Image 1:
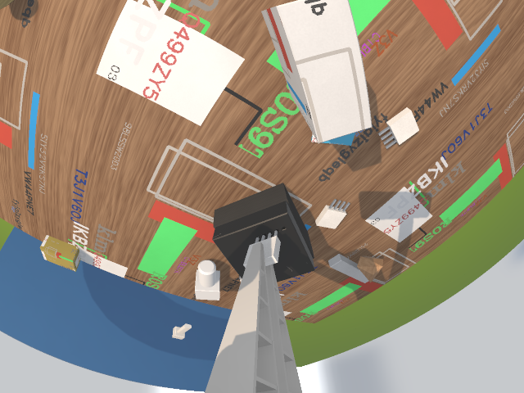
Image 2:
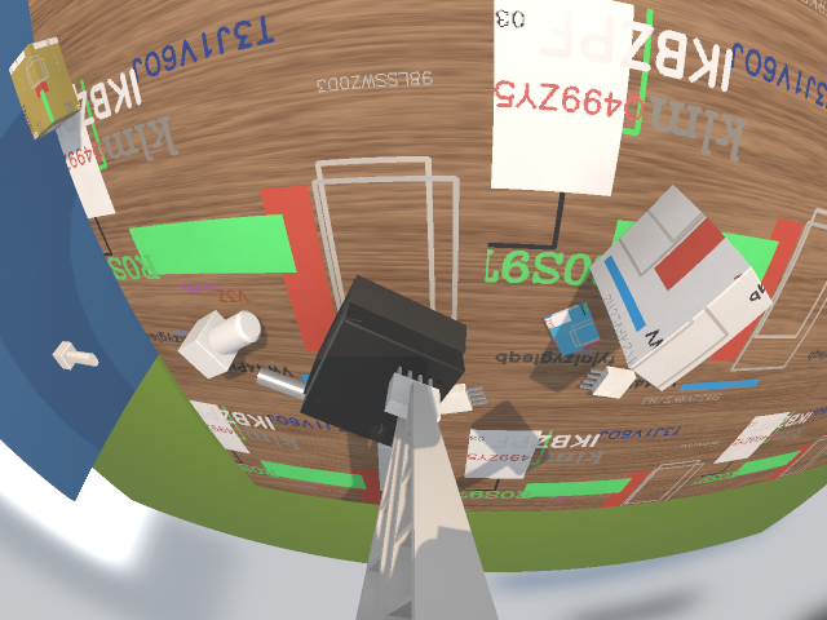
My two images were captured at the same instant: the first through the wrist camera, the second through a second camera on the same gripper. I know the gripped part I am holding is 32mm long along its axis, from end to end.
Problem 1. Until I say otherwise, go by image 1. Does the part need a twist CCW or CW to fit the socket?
It needs a 4° twist CW.

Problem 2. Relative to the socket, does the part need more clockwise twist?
Yes.

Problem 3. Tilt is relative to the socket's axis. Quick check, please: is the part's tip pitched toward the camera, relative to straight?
No

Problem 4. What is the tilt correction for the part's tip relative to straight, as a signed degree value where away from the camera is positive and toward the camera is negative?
-4°

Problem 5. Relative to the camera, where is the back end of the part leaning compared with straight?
Toward the camera

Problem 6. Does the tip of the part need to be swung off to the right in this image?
No.

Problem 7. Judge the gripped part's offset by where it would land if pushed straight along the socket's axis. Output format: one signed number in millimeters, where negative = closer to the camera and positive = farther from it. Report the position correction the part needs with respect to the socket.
-1.8

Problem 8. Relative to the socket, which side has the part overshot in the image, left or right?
Left

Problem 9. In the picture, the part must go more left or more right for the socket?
More right
